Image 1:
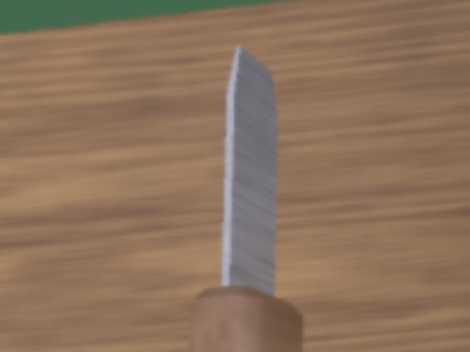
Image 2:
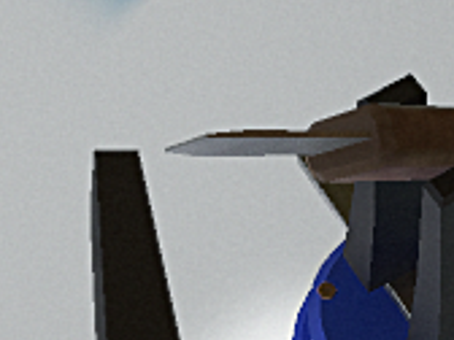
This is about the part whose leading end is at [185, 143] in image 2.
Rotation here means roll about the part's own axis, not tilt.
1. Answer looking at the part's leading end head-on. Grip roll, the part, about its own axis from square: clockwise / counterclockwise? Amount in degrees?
30 degrees clockwise
